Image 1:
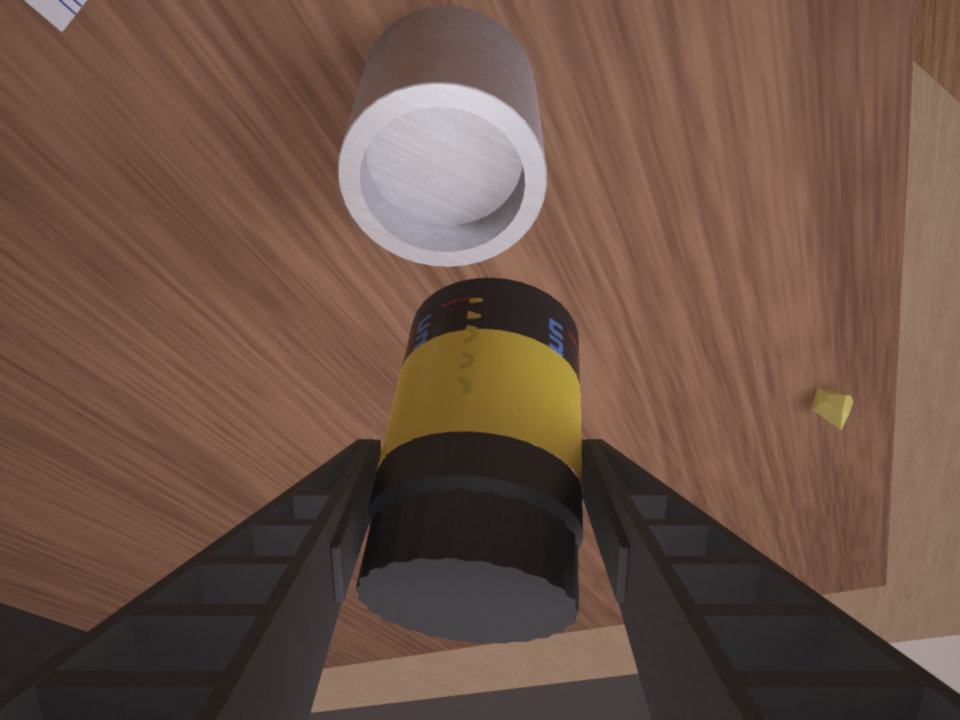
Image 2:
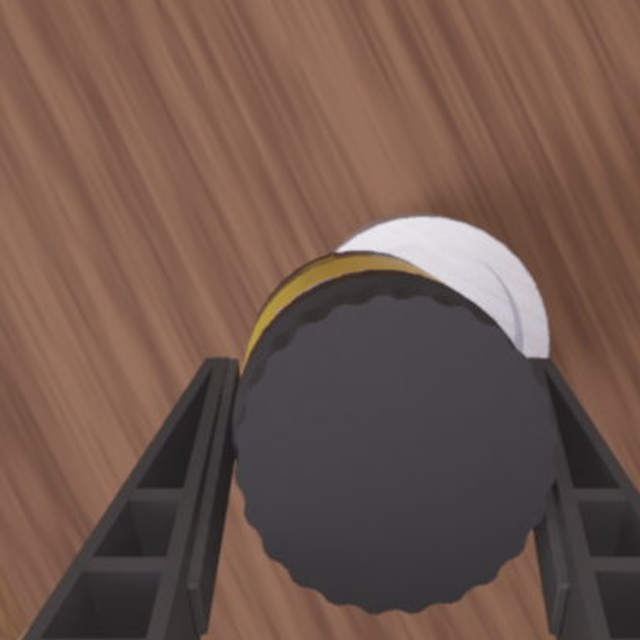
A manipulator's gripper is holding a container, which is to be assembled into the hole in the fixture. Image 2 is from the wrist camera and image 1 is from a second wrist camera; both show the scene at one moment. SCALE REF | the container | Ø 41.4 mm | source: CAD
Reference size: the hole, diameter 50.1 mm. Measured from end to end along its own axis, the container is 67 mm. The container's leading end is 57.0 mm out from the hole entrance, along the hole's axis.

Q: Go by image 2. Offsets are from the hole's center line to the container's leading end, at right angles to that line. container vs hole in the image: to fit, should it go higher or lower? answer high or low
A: low
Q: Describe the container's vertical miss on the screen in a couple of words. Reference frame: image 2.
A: Too far up
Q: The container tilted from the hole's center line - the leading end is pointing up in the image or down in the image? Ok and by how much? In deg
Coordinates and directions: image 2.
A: Up, 1°
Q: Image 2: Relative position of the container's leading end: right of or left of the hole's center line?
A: Left
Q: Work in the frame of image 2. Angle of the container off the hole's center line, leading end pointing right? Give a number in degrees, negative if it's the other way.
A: -5
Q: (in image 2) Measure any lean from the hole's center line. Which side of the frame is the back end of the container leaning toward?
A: Right
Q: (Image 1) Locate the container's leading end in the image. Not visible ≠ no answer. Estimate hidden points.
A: [494, 336]
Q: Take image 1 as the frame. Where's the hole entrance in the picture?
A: [443, 186]
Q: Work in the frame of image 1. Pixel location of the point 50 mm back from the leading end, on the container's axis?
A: [475, 519]
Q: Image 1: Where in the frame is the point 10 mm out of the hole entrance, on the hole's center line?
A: [441, 206]
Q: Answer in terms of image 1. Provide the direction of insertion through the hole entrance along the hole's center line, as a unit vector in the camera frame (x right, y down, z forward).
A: [0.00, -0.75, 0.66]
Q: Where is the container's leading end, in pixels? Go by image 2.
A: [358, 357]
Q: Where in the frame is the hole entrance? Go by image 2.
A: [423, 342]
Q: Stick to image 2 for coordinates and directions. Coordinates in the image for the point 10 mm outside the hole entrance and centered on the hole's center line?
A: [425, 348]
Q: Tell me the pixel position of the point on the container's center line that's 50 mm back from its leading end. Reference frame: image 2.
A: [384, 422]
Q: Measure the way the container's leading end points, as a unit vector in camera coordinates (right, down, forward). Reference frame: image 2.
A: [-0.09, -0.06, 0.99]
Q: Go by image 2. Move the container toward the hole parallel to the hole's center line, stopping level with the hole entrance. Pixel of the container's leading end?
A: [363, 318]
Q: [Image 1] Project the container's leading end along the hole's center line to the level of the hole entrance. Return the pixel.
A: [491, 203]
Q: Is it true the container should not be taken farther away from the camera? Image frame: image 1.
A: Yes
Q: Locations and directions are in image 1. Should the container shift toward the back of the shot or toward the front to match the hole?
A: Toward the front
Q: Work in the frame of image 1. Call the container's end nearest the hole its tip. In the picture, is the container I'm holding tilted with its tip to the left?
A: No
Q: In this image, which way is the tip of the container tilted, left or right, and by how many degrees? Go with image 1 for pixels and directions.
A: Right, 5 degrees
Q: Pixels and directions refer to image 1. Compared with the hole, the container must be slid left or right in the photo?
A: Left
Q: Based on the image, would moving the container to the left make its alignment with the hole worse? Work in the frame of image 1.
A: No
